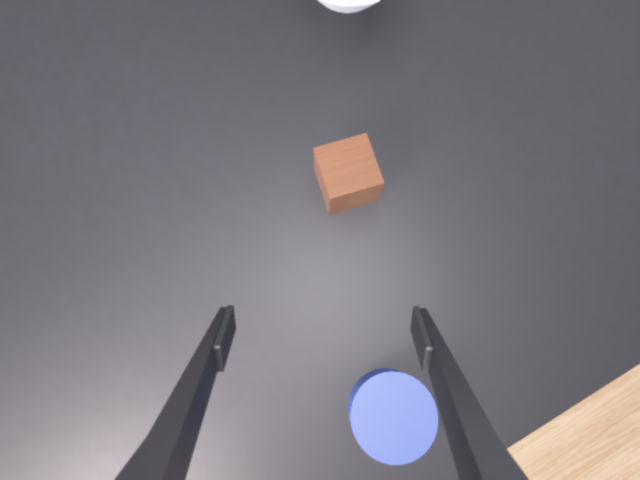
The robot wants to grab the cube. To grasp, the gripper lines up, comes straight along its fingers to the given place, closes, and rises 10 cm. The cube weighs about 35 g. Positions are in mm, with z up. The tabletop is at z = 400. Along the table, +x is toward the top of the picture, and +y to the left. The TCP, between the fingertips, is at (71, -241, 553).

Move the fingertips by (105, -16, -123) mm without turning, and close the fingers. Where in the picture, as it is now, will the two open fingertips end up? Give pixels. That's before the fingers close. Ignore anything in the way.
(299, 173) and (390, 174)

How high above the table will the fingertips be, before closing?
30 mm

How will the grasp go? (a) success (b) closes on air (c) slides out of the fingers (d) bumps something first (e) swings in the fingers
a

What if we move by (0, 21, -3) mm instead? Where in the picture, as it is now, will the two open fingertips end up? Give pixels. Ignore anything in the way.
(180, 317) and (352, 318)

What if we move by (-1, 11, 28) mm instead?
(177, 314) and (392, 316)

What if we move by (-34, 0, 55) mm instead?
(176, 462) and (471, 464)

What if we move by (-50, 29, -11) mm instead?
(154, 457) and (331, 459)

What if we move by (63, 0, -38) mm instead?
(257, 187) and (388, 188)

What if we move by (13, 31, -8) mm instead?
(163, 284) and (326, 285)

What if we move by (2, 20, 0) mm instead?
(179, 311) and (355, 312)
